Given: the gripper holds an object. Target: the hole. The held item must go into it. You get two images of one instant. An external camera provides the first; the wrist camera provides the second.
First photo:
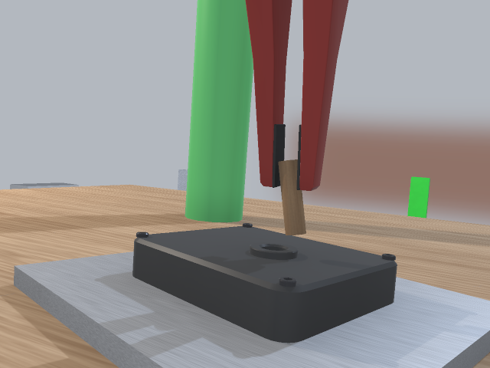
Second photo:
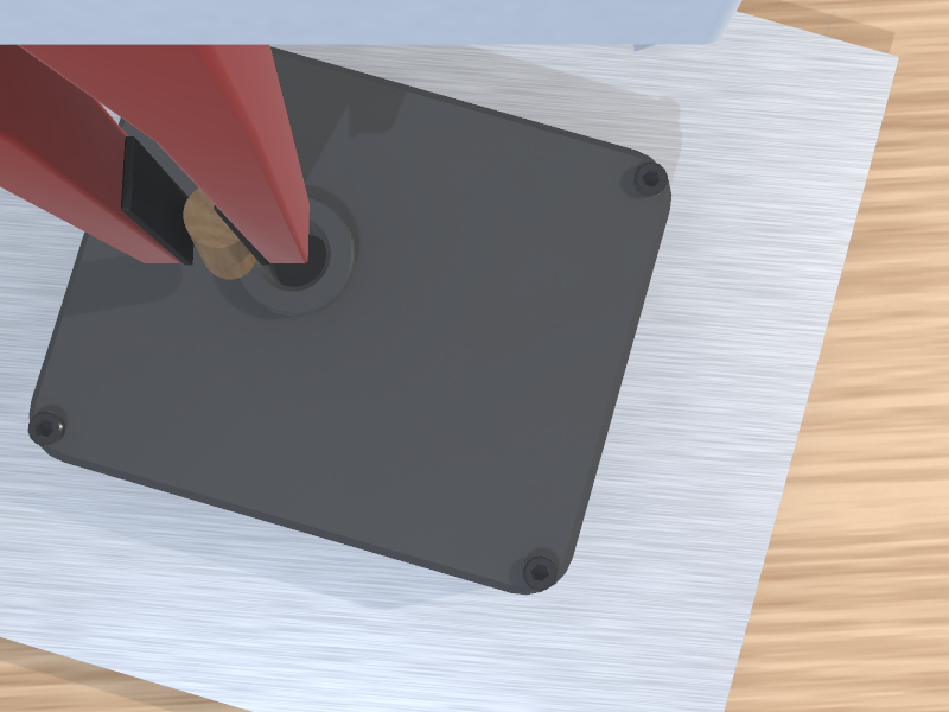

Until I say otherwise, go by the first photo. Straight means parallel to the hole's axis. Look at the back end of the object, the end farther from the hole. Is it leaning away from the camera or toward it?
Away
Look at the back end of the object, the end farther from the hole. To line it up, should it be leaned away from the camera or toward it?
Toward it
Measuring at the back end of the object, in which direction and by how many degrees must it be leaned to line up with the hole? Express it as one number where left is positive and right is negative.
-10°
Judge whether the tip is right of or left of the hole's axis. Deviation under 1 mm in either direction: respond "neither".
Right
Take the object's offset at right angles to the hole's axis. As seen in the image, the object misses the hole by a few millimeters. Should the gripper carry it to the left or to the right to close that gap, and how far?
To the left, 9.6 mm
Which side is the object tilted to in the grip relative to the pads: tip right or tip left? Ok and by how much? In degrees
Right, 11 degrees
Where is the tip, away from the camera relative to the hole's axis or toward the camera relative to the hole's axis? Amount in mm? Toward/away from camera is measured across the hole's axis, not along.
Toward, 2.7 mm
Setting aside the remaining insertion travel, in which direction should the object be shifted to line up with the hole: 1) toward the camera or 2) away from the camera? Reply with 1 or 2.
2
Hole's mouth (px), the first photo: [273, 247]
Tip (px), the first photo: [295, 234]
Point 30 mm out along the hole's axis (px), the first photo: [278, 182]
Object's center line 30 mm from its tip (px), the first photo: [289, 168]
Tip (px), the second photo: [229, 253]
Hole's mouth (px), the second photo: [292, 253]
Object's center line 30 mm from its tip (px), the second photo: [218, 220]
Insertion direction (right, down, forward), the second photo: [0.00, 0.06, 1.00]
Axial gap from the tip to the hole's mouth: 7.4 mm
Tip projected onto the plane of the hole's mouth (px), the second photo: [239, 259]
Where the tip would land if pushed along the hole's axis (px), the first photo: [294, 250]
